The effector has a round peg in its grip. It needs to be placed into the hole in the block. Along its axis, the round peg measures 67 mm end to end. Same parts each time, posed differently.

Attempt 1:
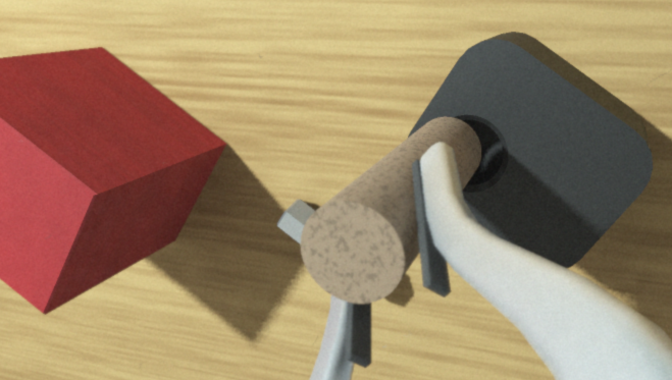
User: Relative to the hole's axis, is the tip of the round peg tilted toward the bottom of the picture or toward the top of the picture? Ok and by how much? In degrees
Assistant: 1° up

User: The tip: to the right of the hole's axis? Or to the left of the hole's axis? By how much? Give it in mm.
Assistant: 4.7 mm left

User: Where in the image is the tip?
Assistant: (447, 150)

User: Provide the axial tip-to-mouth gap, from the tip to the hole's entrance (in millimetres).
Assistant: 5.0

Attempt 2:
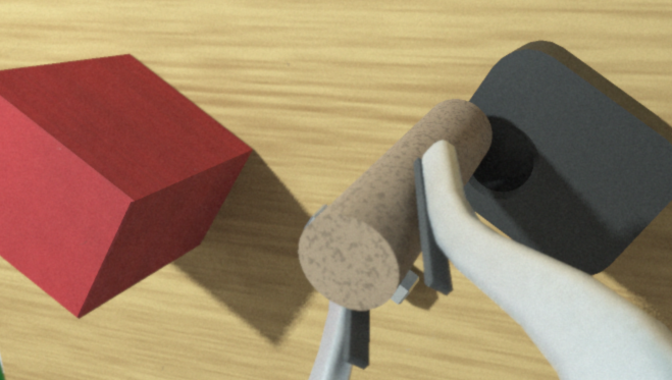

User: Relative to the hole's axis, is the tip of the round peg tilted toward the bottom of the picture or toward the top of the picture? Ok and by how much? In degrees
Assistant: 7° up

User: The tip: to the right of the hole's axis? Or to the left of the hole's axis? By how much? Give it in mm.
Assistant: 9.9 mm left

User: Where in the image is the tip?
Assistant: (457, 132)

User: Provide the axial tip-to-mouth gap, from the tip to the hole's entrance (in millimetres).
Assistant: 9.8

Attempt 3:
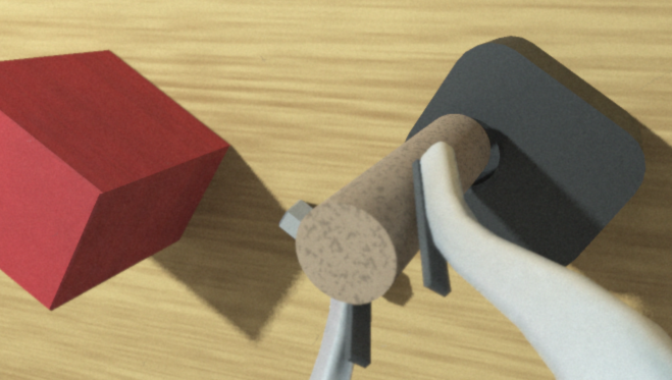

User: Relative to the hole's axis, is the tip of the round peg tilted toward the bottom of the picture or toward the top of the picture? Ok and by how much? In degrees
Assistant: 2° up

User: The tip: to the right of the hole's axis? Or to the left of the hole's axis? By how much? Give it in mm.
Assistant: 0.6 mm left

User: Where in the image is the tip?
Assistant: (456, 147)

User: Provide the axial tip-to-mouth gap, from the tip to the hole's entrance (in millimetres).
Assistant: 8.0

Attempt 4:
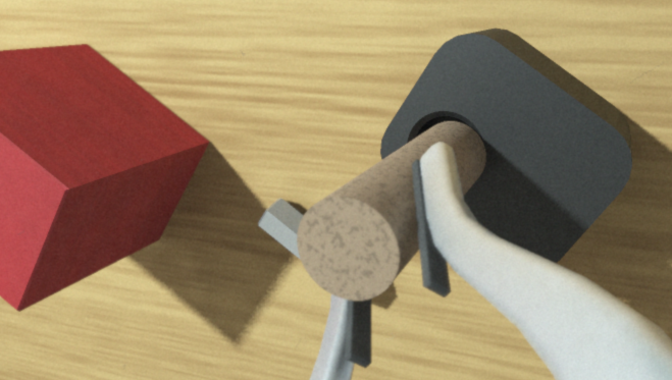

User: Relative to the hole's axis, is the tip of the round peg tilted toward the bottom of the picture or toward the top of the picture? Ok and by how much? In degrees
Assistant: 0°

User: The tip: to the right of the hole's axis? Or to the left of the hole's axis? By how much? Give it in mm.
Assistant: 2.0 mm right

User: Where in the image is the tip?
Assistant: (452, 155)

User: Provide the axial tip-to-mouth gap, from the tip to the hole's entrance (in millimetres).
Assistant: 0.2

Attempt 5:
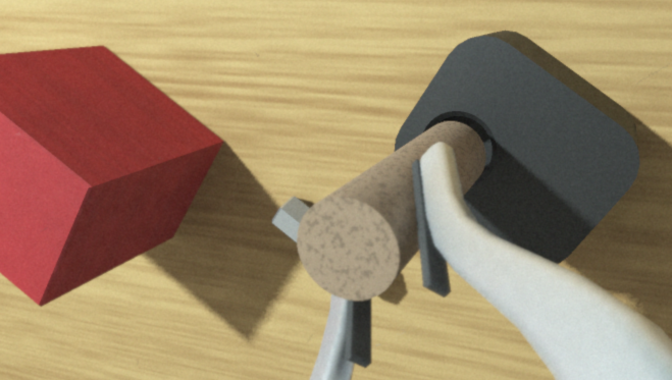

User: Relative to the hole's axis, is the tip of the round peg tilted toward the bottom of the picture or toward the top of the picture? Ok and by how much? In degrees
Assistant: 0°

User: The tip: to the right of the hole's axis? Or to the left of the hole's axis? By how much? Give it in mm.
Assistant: 0.0 mm

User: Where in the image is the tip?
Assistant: (452, 155)

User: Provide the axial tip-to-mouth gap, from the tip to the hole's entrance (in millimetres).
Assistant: 5.8

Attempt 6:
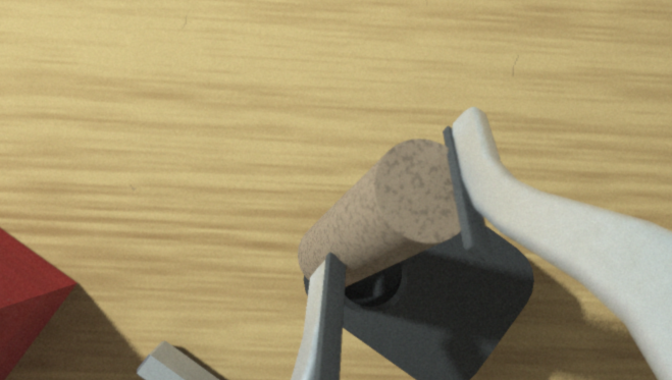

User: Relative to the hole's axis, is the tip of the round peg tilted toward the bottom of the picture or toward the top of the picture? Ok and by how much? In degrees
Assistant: 17° down

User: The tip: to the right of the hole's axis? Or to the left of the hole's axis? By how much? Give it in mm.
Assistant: 9.3 mm left

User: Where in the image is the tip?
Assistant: (332, 254)

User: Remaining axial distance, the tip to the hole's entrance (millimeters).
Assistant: Unclear when looking along the axis: about 5 to 24 mm. A look from the side would help.
